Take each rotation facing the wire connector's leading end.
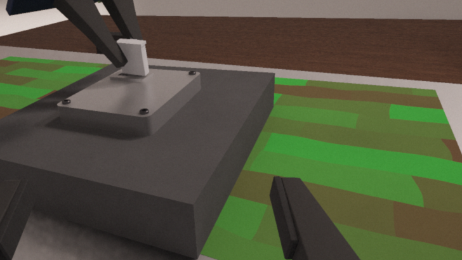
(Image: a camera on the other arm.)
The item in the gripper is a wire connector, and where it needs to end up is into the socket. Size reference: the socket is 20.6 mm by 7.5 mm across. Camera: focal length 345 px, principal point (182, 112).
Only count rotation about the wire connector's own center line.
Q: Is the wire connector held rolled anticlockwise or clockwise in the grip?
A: Clockwise
